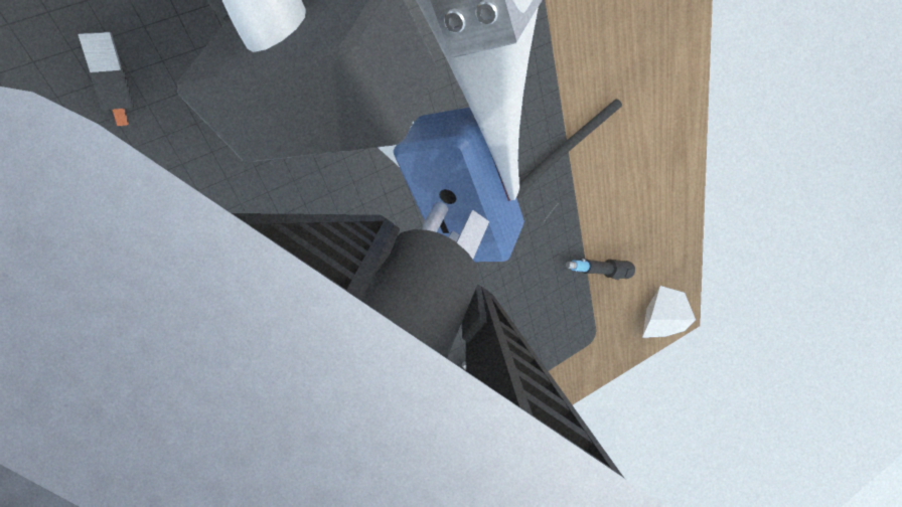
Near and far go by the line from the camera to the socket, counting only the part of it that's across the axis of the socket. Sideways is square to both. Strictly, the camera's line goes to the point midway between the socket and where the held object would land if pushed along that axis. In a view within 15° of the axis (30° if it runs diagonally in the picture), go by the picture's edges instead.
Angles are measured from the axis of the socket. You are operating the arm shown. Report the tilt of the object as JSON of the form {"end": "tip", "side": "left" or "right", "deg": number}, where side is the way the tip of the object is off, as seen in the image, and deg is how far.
{"end": "tip", "side": "left", "deg": 1.8}

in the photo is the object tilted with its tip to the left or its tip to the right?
left

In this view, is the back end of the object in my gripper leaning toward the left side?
No

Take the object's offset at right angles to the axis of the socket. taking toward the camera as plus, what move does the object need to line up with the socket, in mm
-1.7 mm

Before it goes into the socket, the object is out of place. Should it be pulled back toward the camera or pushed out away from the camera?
Pushed out

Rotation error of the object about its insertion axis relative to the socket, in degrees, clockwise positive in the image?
-37.6

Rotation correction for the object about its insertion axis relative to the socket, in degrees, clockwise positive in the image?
+37.6

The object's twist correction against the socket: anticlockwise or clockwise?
The twist correction is clockwise.

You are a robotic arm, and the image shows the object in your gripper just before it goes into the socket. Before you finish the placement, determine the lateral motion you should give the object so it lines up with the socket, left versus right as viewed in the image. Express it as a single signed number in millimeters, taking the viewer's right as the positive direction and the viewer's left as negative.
-1.6 mm
